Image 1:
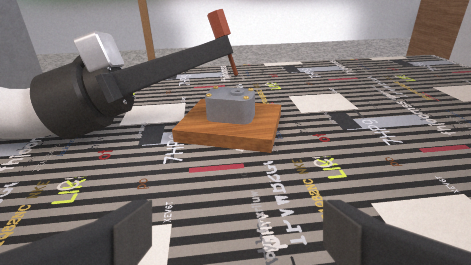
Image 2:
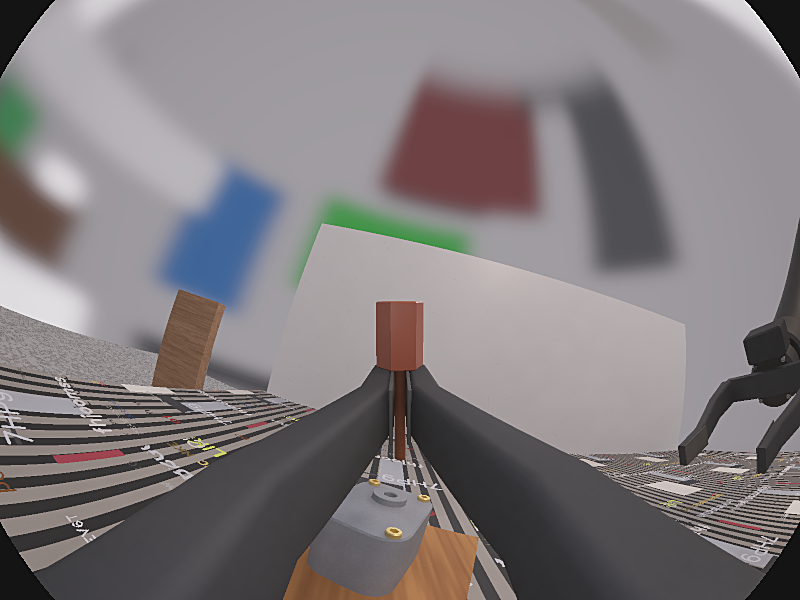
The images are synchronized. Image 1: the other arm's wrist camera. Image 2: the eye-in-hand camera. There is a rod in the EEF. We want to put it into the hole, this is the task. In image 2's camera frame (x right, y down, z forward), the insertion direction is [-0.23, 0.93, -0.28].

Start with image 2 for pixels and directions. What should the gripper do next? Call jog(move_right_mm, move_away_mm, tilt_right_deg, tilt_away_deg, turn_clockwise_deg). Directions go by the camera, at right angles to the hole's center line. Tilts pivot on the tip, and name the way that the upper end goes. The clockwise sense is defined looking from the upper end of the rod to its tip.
jog(0.0, 0.5, 12, 18, 0)
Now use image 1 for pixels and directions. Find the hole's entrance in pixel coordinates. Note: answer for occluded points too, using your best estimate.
(237, 91)
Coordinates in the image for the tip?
(236, 75)
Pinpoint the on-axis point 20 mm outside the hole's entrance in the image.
(237, 72)
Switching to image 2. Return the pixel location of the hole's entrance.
(390, 494)
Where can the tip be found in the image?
(400, 458)
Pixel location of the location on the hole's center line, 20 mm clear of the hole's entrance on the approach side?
(401, 452)
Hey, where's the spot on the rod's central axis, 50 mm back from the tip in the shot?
(400, 341)
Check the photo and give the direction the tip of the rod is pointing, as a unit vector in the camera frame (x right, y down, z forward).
[0.00, 1.00, 0.00]
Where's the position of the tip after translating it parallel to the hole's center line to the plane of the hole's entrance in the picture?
(390, 494)
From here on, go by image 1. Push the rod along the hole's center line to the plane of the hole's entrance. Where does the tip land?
(236, 91)
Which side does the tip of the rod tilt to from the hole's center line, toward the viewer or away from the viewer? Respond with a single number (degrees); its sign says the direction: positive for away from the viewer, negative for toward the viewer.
-12
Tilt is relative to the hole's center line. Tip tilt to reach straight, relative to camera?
12° away from the camera.
